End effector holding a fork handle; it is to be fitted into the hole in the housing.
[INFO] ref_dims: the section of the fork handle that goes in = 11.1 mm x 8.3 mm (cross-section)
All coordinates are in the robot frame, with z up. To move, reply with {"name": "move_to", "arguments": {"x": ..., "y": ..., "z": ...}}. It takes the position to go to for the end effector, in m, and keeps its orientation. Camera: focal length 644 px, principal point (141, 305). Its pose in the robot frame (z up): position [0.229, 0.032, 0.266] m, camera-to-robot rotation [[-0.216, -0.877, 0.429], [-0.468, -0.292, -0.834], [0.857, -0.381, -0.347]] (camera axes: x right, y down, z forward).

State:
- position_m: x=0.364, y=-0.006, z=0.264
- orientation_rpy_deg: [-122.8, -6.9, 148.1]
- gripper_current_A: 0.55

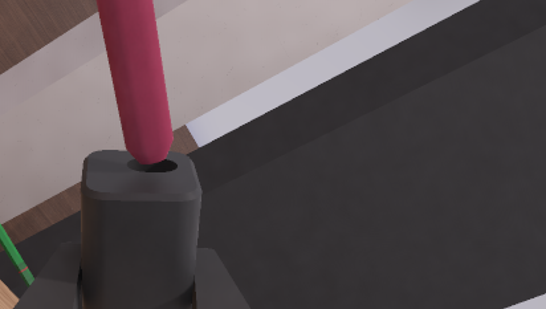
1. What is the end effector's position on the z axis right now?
0.264 m
